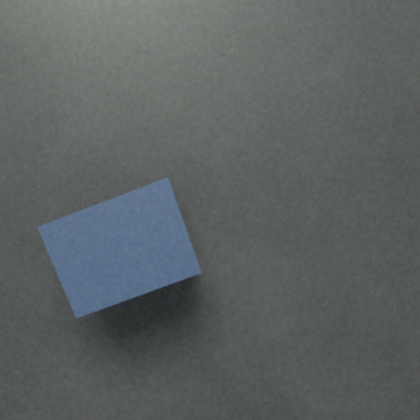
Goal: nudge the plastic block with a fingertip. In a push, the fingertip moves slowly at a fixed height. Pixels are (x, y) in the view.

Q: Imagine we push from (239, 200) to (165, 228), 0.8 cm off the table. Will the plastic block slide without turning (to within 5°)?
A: Yes
